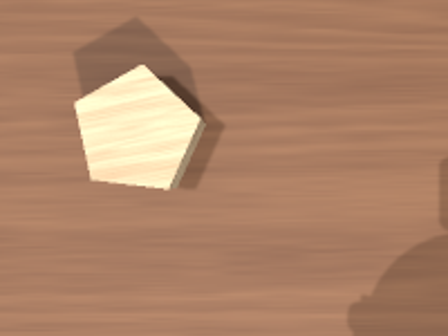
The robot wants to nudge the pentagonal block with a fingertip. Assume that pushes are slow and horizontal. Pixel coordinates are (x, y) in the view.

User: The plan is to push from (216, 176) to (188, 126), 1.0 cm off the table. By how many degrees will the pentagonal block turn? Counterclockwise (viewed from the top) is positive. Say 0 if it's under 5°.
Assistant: 28
